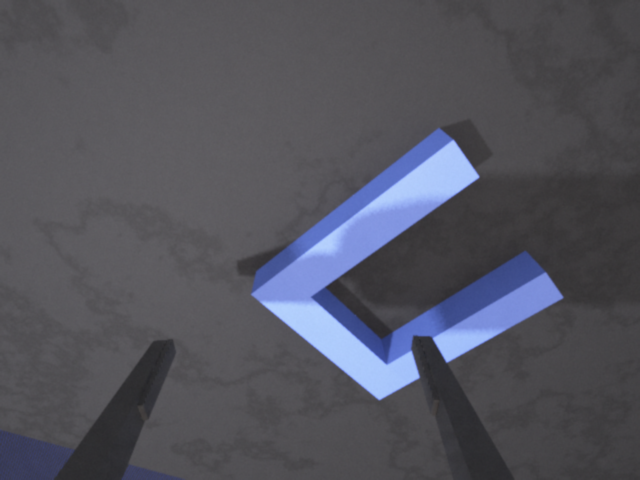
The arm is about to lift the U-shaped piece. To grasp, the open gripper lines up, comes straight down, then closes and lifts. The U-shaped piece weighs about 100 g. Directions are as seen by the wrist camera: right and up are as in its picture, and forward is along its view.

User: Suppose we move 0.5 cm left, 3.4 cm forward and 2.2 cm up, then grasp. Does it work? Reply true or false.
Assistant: true
